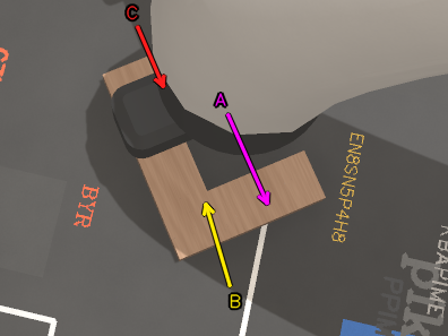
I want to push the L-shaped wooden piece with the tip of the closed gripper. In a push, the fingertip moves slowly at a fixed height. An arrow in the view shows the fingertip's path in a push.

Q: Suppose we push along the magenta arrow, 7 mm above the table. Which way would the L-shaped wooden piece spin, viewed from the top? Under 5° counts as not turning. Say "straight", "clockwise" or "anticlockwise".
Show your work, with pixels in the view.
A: The push goes from [228, 114] to [267, 203].
In the view, it goes mostly down.
The center of mass is at [198, 170].
The push's line passes right of the center of mass.
Pushing down, right of the center of mass, turns it clockwise.
Answer: clockwise
